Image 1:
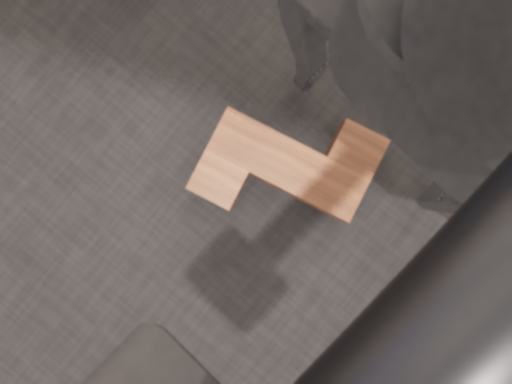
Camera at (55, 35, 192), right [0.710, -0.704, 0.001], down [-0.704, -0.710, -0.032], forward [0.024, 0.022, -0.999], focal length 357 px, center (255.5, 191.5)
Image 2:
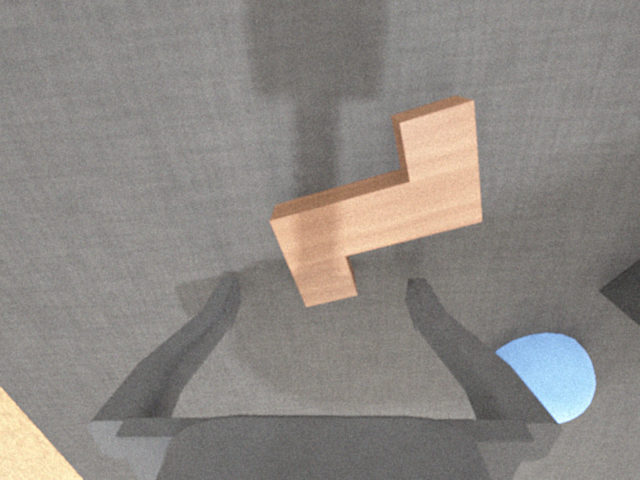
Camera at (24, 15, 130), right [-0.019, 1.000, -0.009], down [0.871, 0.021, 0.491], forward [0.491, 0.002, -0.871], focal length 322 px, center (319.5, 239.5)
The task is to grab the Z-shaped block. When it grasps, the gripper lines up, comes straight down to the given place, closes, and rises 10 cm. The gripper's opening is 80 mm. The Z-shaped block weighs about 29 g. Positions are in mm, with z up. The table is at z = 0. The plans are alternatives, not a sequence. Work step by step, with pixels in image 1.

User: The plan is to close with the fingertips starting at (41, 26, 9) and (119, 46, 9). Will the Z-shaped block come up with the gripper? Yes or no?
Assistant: Open fingertips: (249, 234) and (328, 101)
Their height above the table: 9 mm
Way in: clear.
The fingers overlap it by 7 mm from their tips.
Width at the pads: 24 mm
Once gripped, the pads press on it head-on.
Weight: about 29 g
Center of mass: (286, 166), 1 mm horizontally from the middle of where it's gripped
The pads can hold that.
Answer: Yes

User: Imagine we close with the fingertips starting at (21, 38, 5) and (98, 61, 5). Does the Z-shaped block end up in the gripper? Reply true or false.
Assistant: Open fingertips: (206, 244) and (279, 111)
Their height above the table: 5 mm
Way in: clear.
The fingers overlap it by 11 mm from their tips.
Width at the pads: 46 mm
Once gripped, the pads press on it head-on.
Weight: about 29 g
Center of mass: (286, 166), 22 mm horizontally from the middle of where it's gripped
The pads can hold that.
Answer: true
